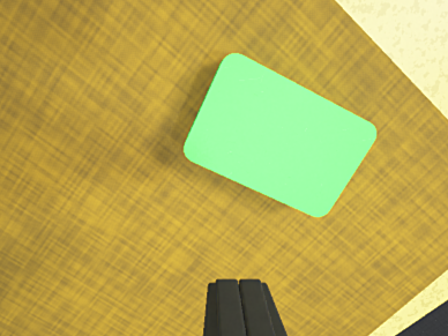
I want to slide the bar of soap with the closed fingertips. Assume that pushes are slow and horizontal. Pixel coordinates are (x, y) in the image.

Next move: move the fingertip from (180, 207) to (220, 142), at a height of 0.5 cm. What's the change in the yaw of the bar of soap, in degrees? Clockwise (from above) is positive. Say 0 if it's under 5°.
18
